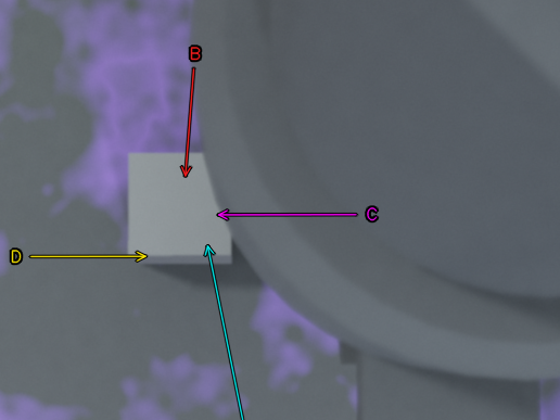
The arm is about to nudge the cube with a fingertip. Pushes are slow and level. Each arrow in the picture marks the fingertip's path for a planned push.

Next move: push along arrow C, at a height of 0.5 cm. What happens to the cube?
It slides along with almost no turn.

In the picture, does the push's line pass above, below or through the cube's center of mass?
Through it

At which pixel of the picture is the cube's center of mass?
[182, 211]

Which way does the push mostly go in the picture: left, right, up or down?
left

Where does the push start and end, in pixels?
From [356, 214] to [218, 214]
